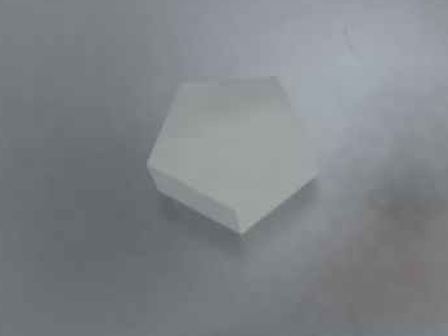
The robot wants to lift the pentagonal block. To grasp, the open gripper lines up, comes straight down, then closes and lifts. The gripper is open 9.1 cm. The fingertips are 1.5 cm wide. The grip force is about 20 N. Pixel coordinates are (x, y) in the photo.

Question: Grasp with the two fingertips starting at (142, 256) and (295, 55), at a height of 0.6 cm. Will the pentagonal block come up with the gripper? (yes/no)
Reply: yes
